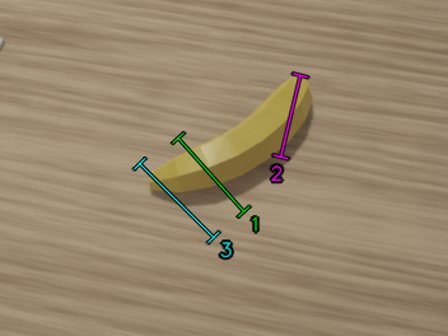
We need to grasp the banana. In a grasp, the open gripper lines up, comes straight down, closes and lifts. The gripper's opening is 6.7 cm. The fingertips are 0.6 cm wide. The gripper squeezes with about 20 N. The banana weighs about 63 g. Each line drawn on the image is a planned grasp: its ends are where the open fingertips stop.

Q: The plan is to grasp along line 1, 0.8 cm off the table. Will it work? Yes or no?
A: Yes
